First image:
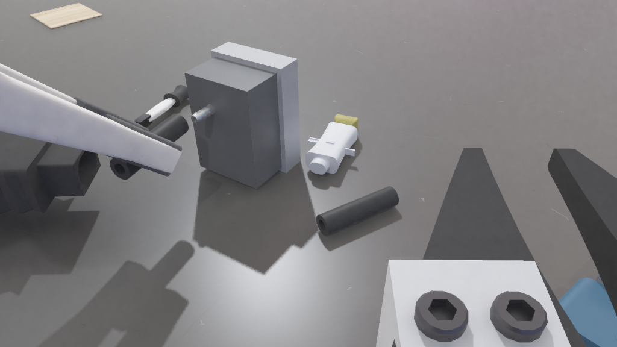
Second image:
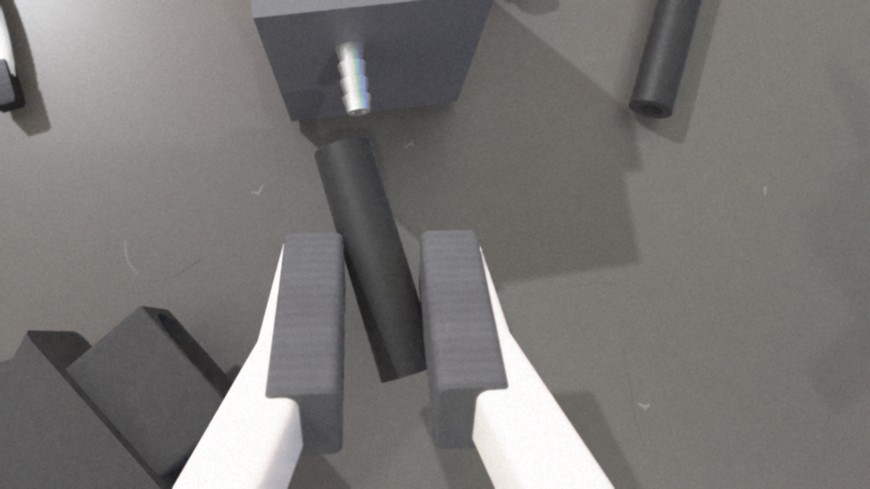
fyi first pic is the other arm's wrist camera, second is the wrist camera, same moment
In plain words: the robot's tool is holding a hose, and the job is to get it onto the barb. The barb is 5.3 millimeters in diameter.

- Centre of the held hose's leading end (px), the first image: [179, 123]
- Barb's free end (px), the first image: [194, 119]
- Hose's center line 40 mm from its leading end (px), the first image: [123, 166]
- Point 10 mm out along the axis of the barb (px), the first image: [179, 128]
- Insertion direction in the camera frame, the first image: [0.55, -0.50, 0.67]
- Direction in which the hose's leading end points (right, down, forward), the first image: [0.42, -0.53, 0.74]
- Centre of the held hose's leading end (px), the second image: [341, 146]
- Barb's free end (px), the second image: [358, 112]
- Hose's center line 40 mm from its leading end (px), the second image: [406, 360]
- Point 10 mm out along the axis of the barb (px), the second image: [366, 165]
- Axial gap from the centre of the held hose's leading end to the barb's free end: 5.9 mm
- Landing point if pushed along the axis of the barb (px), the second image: [337, 115]
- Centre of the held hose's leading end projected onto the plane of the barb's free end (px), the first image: [188, 118]
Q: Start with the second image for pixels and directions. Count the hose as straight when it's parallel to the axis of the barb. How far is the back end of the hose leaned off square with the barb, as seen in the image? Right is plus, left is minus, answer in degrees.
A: 8.5°
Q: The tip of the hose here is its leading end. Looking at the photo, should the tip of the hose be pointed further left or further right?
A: It should be pointed further right.
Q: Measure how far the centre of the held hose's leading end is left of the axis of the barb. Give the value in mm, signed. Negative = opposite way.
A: 3.9
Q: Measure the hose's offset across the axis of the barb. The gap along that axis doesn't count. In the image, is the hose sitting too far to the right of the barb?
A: No
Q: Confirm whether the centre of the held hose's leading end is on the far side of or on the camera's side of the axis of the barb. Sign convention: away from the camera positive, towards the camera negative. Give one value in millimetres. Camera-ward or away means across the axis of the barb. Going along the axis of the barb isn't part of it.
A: 0.4
